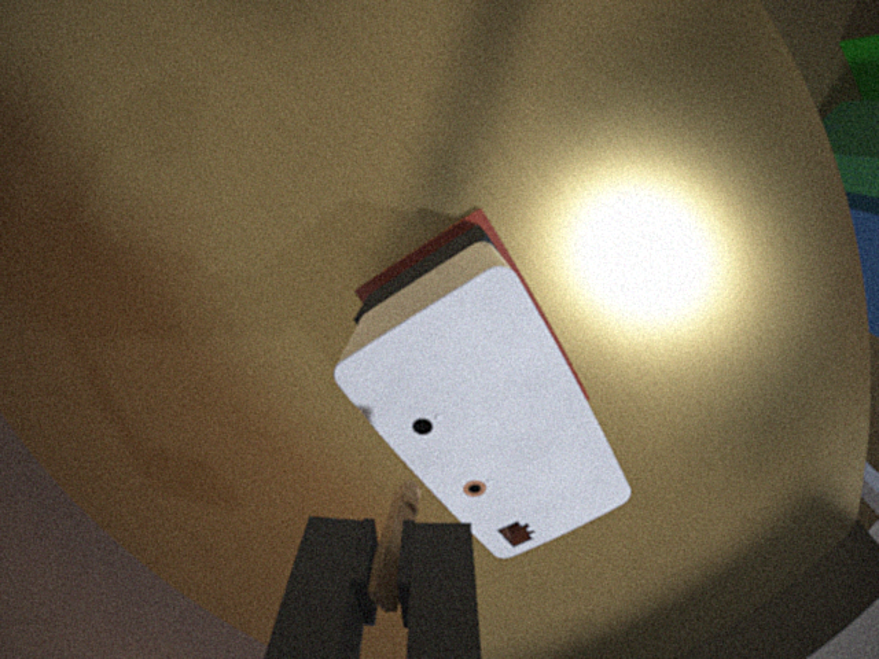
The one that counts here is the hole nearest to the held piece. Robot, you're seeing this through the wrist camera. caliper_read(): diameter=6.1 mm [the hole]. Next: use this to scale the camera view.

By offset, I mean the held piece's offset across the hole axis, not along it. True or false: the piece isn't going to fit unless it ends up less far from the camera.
True
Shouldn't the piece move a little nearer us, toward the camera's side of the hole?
Yes
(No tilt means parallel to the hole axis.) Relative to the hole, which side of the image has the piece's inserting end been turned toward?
Right
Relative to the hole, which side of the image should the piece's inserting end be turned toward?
Left
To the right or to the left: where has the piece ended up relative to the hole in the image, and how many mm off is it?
To the left, 1.8 mm
